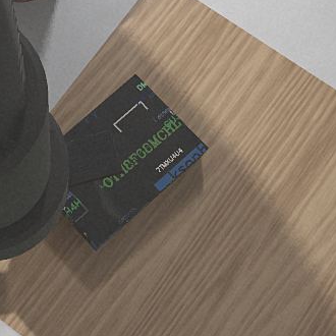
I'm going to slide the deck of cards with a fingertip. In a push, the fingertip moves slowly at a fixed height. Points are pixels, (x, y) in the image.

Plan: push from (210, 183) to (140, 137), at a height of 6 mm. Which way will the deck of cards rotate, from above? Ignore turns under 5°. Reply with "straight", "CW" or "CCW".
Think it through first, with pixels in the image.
In the image, it goes mostly left.
The center of mass is at (115, 162).
The push's line passes above the center of mass.
Pushing left, above the center of mass, turns it counterclockwise.
Answer: CCW
